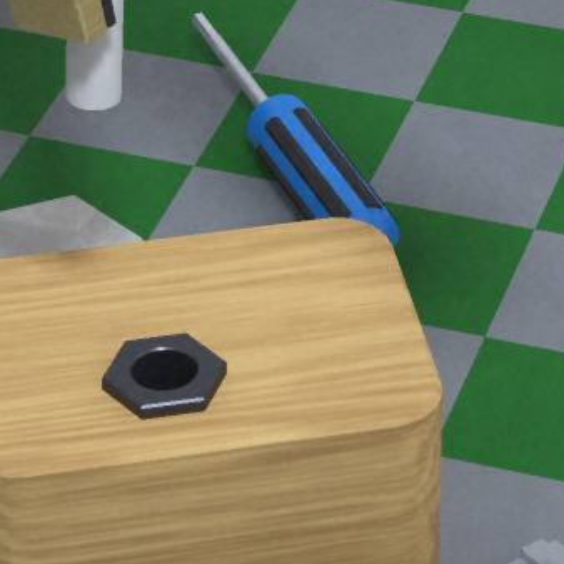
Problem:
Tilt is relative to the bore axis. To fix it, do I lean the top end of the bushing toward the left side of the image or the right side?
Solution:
Left side
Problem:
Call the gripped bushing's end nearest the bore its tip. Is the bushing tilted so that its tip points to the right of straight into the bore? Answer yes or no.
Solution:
no
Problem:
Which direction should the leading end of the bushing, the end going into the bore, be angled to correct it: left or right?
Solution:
right
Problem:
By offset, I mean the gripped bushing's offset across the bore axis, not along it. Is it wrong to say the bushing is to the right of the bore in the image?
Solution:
Yes
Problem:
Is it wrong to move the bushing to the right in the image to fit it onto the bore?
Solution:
No
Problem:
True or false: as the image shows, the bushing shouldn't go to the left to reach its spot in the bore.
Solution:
True
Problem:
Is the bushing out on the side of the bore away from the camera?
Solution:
No
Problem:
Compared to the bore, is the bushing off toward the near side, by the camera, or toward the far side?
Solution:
Toward the near side, 1.0 mm.
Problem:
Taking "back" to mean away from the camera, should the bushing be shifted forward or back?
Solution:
back
